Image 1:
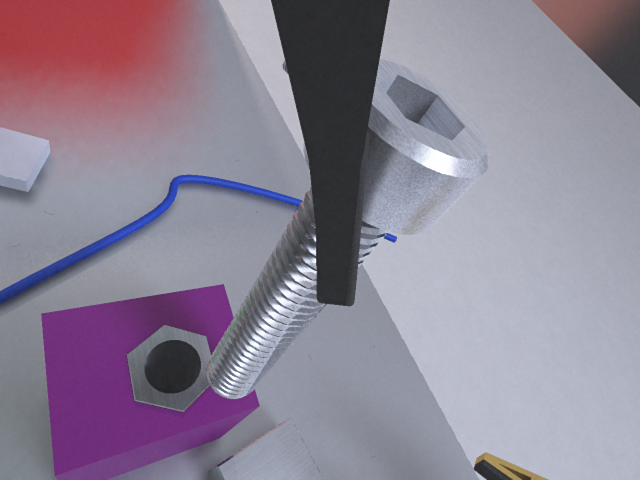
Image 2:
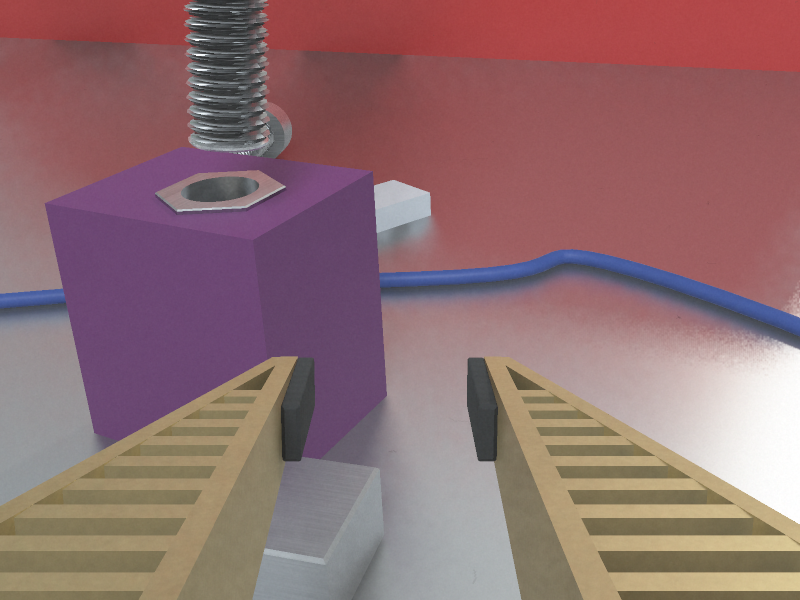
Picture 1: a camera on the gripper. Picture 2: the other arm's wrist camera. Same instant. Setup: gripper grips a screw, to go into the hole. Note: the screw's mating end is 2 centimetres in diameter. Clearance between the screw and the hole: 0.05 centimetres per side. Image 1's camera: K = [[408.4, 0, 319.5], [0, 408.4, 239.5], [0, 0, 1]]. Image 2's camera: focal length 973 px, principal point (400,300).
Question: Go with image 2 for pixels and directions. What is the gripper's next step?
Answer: Swing the screw's rear end 6° left, pivoting on its bottom. Shift the screw 4 mm left and 20 mm away from the camera. Then push it straight in.
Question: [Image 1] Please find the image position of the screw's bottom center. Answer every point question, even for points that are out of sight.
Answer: (232,372)
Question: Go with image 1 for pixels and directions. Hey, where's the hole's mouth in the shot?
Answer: (173,365)
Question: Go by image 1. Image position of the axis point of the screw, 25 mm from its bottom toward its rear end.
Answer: (254,342)
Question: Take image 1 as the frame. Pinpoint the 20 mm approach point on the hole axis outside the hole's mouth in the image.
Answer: (181,348)
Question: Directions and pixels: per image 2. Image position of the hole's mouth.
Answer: (220,188)
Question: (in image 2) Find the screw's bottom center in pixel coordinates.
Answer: (229,143)
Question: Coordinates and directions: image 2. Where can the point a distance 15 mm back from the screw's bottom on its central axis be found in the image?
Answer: (227,81)
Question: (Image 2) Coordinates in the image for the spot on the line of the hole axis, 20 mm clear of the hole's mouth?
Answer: (210,116)
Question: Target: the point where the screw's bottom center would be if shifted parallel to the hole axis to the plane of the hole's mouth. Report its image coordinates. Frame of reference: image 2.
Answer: (238,211)
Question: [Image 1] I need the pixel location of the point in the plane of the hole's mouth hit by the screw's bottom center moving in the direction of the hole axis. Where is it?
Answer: (221,386)
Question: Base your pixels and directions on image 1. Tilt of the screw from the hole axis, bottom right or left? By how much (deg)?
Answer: 1° left
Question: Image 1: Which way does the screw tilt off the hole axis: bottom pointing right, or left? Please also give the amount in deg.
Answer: 1° left
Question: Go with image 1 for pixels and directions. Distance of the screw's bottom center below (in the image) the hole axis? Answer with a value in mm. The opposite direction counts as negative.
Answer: 6
